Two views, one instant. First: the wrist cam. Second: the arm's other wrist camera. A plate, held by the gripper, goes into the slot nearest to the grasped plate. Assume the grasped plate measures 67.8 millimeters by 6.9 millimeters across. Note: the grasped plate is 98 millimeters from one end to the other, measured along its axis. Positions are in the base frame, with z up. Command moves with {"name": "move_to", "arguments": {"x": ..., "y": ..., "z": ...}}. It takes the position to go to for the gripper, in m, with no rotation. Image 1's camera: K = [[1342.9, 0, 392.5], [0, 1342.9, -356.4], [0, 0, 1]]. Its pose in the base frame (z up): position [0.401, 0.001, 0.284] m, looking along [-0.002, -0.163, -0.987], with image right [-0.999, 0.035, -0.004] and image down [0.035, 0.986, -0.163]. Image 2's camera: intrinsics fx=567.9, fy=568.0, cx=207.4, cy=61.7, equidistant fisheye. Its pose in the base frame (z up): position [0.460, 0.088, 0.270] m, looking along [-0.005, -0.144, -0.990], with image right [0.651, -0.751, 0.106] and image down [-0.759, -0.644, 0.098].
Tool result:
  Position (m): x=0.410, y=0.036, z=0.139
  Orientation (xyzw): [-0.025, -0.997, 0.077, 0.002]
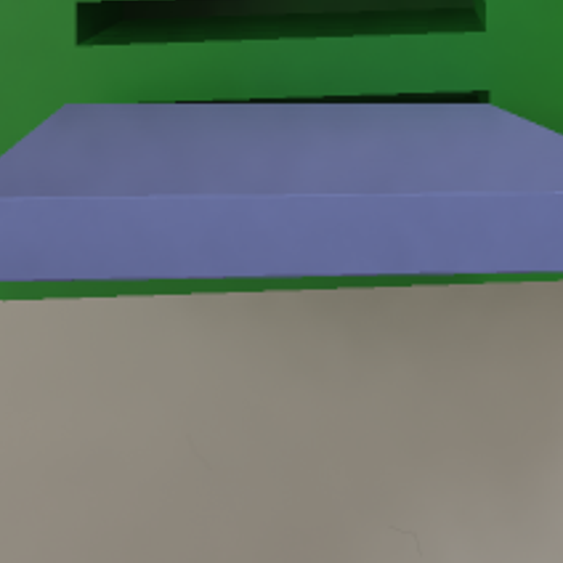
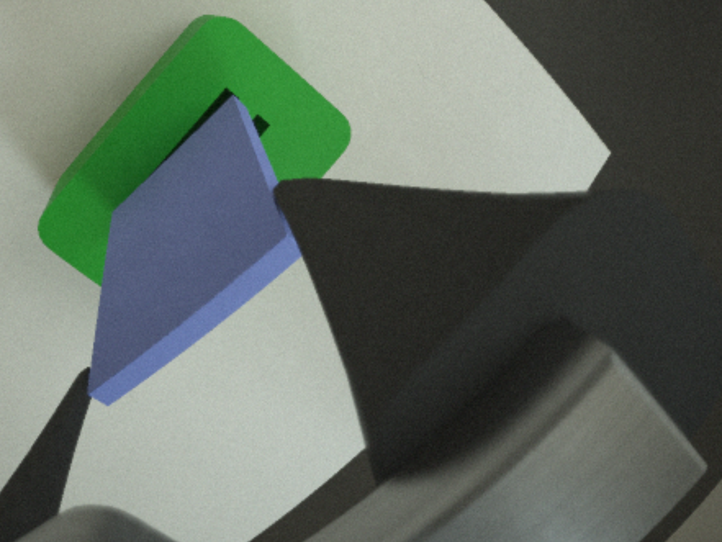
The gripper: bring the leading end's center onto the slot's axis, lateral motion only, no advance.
{"name": "move_to", "arguments": {"x": 0.410, "y": 0.036, "z": 0.139}}
